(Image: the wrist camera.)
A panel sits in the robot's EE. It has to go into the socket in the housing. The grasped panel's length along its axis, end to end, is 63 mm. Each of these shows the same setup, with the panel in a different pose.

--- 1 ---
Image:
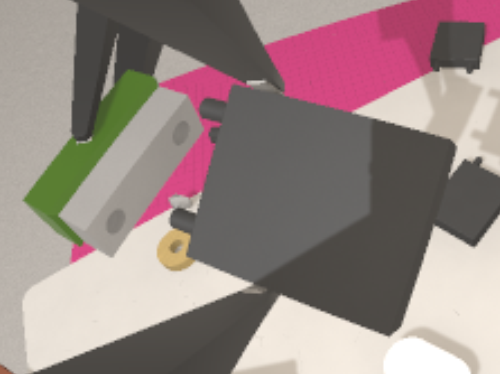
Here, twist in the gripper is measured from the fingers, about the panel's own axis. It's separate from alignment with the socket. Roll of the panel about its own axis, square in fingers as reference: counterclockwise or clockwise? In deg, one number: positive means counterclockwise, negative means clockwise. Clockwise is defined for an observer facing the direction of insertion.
-1
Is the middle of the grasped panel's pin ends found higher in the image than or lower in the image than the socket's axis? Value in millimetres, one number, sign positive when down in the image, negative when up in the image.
-7.1
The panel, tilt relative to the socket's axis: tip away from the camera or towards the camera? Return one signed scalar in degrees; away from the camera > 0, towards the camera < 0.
-1
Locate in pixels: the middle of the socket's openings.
(149, 175)
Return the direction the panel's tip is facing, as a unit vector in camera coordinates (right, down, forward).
[-0.88, -0.30, 0.38]

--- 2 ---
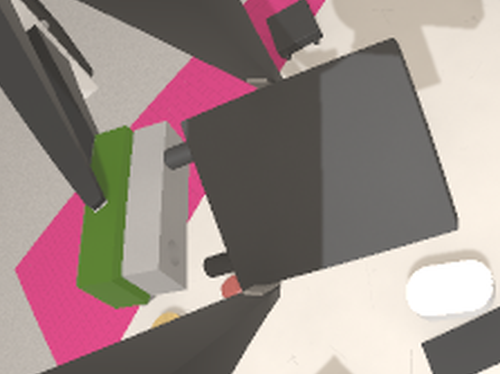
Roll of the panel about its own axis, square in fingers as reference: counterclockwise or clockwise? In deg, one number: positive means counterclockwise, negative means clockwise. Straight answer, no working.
+10
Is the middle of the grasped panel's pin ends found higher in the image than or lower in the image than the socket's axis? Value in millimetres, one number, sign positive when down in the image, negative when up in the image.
+3.9
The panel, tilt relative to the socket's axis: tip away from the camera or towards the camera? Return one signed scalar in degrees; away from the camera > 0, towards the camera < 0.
+5
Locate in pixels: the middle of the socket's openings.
(175, 202)
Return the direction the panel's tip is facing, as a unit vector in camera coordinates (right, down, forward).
[-0.90, 0.29, 0.33]

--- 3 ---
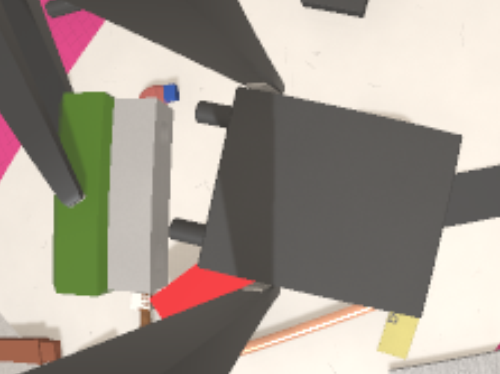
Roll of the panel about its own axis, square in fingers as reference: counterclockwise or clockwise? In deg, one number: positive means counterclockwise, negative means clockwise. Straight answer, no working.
-1
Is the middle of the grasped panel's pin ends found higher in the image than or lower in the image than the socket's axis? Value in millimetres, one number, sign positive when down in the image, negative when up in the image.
-6.5
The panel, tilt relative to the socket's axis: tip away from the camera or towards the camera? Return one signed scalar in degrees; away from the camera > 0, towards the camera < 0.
+1
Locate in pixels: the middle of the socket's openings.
(161, 196)
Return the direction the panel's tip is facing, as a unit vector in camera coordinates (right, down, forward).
[-0.97, -0.22, 0.08]

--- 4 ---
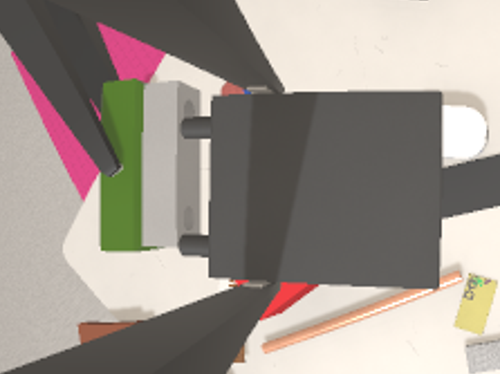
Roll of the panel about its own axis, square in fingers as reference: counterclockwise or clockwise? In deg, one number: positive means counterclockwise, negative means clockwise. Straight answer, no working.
0
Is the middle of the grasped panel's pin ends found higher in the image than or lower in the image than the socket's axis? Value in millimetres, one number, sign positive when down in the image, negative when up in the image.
+5.7
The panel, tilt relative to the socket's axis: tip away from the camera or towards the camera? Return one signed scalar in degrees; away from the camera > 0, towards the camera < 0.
-2
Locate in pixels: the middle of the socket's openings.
(188, 164)
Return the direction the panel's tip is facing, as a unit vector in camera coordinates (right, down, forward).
[-0.97, -0.03, 0.25]

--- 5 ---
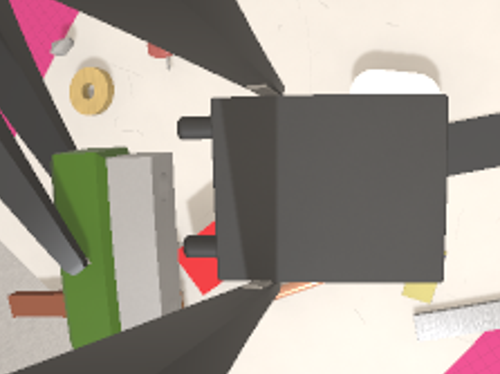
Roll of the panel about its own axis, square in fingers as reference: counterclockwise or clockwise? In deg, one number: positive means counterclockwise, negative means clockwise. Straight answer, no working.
+9
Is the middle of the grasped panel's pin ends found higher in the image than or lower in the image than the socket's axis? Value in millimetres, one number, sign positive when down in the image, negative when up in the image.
-14.9
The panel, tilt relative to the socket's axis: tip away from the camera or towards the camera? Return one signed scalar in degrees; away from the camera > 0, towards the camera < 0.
0
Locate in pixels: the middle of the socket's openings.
(167, 250)
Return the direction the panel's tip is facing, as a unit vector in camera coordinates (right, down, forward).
[-0.99, 0.00, 0.12]

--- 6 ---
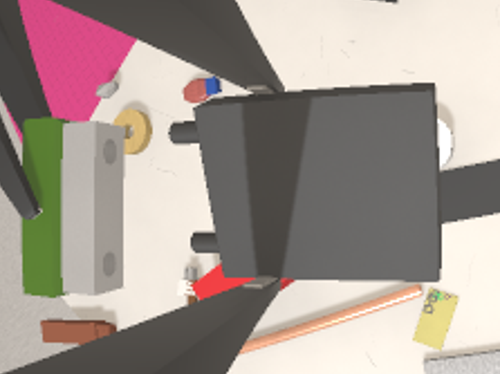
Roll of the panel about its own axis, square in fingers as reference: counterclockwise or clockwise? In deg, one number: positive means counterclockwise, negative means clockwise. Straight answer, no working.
+21
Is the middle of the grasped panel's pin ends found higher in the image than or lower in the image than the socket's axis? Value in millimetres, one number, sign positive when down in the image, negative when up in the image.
-5.1
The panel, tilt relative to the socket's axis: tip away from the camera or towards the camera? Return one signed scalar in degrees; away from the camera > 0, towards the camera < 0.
+4
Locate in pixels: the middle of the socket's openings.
(109, 208)
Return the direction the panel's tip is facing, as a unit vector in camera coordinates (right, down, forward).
[-0.95, 0.01, 0.31]
